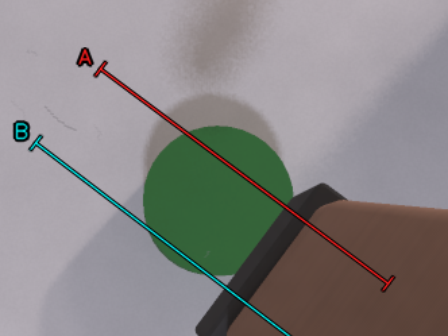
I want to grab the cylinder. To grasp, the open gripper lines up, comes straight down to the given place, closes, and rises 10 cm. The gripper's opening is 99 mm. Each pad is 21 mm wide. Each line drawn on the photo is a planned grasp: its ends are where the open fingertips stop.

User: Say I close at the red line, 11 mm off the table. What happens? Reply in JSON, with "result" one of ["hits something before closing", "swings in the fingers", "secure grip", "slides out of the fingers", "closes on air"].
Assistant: {"result": "secure grip"}
